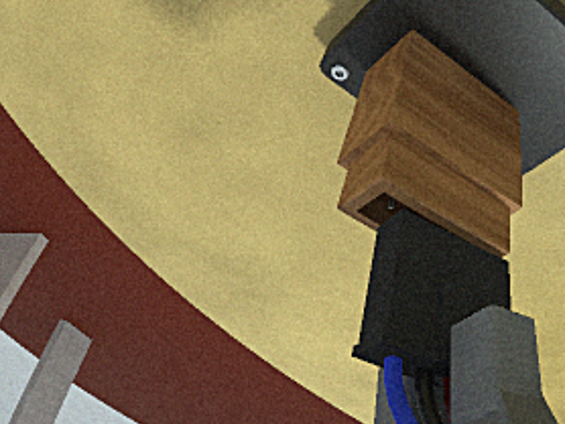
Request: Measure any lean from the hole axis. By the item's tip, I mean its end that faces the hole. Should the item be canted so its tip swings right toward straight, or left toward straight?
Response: Right
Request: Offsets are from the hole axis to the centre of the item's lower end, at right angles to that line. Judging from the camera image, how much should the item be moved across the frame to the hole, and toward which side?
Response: 4.2 mm toward the left
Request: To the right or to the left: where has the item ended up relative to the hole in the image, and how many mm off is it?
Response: To the right, 4.2 mm
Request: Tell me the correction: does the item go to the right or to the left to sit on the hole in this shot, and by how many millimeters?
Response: To the left, 4.2 millimeters
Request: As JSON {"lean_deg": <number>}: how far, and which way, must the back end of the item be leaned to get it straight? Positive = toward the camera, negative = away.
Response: {"lean_deg": -2.1}
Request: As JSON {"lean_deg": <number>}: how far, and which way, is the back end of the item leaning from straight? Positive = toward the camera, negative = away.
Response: {"lean_deg": 2.1}
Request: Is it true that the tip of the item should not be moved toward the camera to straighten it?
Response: No
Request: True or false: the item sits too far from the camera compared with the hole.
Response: True
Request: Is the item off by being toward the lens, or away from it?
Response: Away from the lens, 2.4 mm.
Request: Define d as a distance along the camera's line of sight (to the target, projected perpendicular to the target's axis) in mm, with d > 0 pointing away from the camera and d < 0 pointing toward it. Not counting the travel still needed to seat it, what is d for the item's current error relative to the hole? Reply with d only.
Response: 2.4
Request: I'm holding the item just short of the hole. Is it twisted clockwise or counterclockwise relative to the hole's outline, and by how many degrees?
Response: Counterclockwise, 3.4 degrees.
